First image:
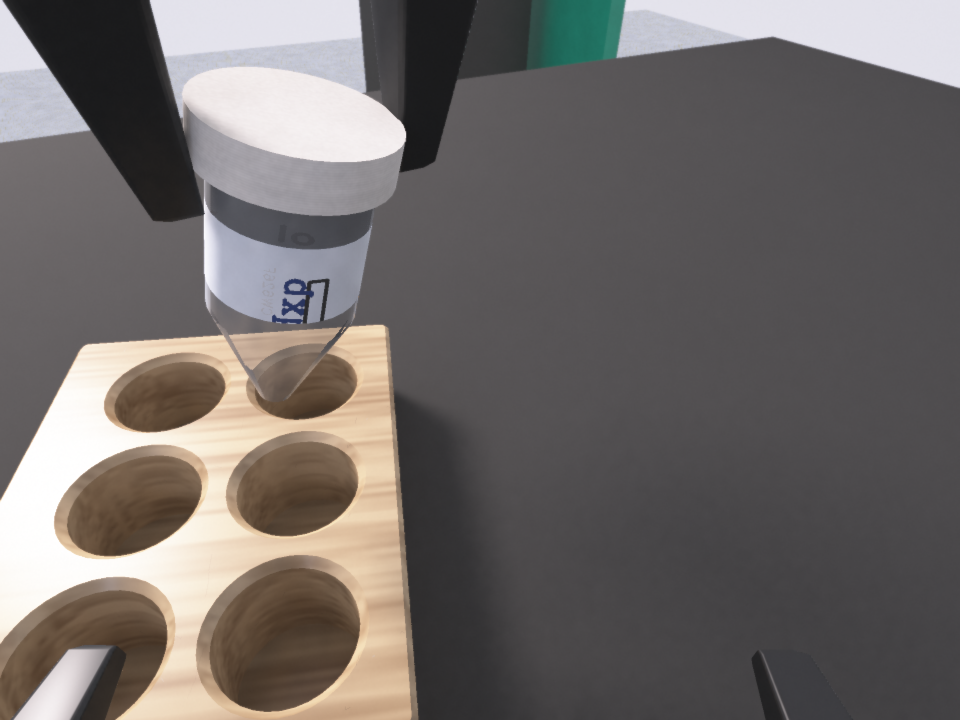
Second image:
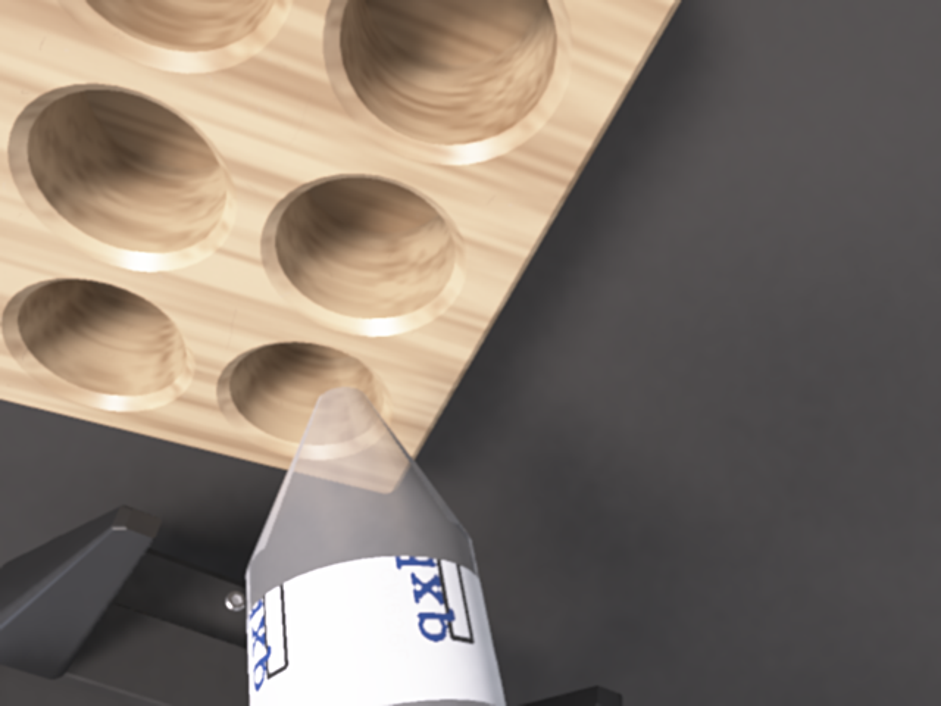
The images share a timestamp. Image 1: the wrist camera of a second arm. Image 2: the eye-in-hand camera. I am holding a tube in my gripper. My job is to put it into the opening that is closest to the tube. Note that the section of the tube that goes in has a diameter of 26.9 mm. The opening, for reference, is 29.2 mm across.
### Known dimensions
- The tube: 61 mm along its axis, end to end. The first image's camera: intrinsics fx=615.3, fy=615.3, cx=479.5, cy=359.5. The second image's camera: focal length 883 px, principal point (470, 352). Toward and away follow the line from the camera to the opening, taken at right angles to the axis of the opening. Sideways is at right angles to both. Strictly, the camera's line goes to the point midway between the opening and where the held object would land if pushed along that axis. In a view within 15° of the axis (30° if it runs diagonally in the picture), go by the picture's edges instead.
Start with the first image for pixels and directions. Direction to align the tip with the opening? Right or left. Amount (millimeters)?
0 mm

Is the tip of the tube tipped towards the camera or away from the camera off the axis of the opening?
Away

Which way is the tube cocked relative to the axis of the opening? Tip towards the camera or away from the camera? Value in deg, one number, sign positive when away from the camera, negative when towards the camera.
6

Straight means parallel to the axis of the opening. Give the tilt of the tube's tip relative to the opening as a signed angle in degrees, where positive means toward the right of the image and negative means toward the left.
-13°
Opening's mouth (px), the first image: (297, 480)
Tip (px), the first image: (275, 390)
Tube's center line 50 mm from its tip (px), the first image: (294, 174)
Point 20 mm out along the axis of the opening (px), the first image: (283, 423)
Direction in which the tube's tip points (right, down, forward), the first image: [-0.27, 0.73, 0.63]
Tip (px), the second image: (342, 401)
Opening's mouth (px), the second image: (364, 261)
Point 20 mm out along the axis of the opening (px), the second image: (350, 348)
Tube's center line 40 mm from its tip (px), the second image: (378, 698)
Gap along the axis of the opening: 30 mm
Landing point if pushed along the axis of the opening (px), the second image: (364, 262)
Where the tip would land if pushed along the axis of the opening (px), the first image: (297, 480)

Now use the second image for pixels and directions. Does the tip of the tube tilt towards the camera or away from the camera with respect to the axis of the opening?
Towards

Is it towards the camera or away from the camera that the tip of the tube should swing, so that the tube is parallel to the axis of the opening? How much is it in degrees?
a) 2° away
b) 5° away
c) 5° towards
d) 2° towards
b
